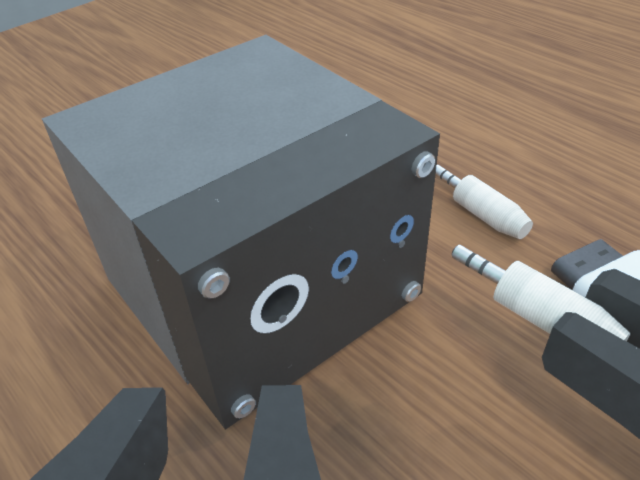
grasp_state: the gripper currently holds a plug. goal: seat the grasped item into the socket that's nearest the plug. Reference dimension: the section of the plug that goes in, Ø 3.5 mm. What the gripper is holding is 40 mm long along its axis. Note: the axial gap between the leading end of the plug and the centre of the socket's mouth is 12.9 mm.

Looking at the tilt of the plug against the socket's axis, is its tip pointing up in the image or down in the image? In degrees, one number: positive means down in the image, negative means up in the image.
5
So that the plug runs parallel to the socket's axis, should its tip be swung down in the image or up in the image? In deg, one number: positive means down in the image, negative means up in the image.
-5
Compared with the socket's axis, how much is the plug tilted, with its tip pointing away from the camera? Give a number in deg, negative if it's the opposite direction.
-4
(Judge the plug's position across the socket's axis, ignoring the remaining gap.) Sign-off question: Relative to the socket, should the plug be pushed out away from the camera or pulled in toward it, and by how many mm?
In toward the camera, 3 mm
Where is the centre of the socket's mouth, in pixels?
(402, 229)
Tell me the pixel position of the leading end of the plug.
(454, 250)
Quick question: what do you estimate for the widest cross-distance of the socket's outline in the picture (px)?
17 px
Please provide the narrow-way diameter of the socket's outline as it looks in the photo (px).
9 px
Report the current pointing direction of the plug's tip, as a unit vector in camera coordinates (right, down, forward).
[-0.71, -0.47, 0.53]
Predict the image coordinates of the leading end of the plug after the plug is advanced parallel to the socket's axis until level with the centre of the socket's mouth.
(414, 222)
